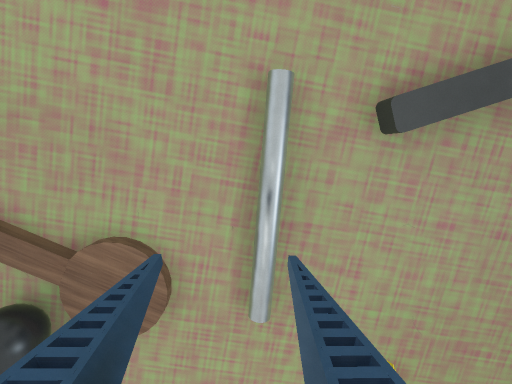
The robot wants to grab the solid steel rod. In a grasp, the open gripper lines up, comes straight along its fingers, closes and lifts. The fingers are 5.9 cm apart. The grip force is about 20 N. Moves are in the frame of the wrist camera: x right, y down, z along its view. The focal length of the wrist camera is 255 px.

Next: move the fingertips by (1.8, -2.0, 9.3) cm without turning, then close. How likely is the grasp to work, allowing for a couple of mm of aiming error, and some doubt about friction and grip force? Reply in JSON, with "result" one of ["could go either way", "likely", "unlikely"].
{"result": "likely"}

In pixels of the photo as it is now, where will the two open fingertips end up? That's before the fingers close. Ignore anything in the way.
(225, 205) and (295, 206)

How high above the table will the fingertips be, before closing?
1.0 cm
